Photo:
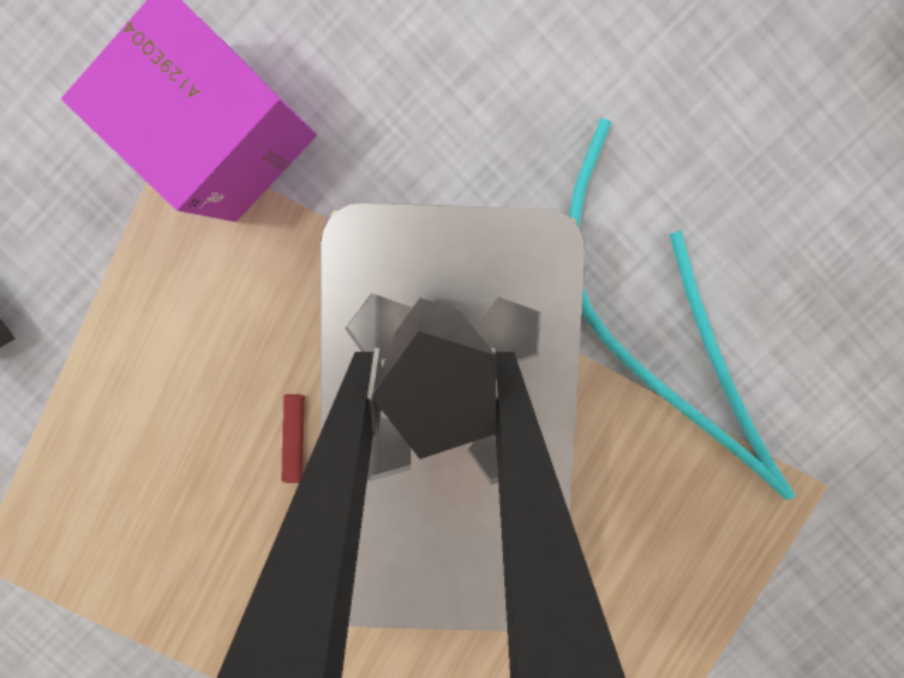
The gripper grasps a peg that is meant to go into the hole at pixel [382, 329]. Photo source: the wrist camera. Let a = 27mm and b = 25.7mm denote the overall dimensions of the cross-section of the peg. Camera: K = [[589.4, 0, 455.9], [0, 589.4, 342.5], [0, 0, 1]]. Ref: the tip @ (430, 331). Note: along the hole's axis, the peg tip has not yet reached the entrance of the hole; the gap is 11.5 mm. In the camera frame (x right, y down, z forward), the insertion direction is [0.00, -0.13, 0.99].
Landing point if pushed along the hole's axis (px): (432, 327)
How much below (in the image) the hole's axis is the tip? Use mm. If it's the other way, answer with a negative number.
-1
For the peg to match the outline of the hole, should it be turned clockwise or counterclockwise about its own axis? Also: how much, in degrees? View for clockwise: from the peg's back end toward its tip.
2 degrees clockwise
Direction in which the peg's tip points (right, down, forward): [-0.06, -0.13, 0.99]
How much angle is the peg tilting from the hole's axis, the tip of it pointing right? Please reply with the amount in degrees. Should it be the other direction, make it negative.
-3
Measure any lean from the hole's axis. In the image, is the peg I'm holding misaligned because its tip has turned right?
No
